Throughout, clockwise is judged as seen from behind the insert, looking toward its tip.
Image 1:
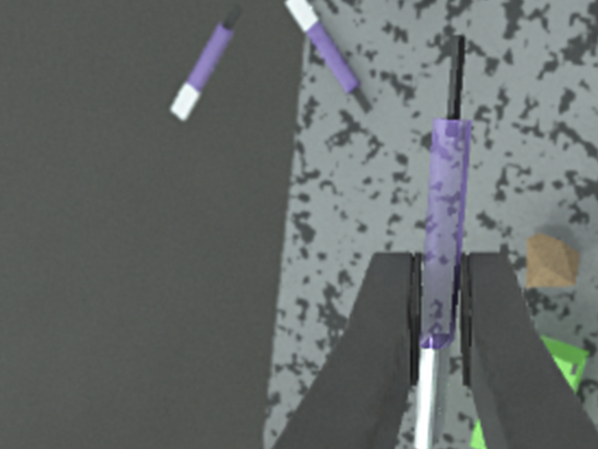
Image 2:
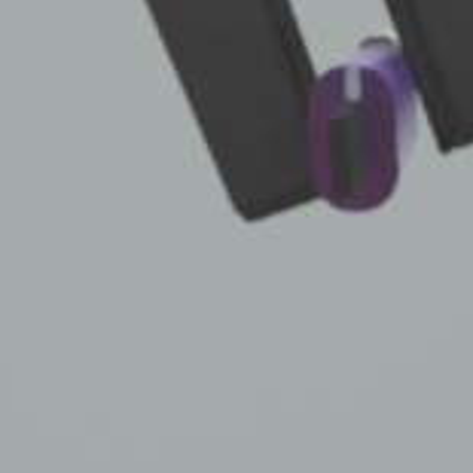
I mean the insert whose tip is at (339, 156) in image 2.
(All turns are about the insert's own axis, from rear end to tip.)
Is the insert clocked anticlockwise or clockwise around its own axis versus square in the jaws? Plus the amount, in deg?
Anticlockwise, 16°
